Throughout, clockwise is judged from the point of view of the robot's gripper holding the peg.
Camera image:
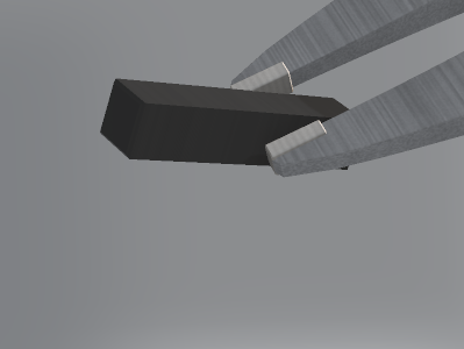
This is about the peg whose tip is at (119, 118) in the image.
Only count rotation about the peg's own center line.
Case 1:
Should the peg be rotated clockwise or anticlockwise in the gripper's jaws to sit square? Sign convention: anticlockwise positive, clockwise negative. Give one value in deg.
+19
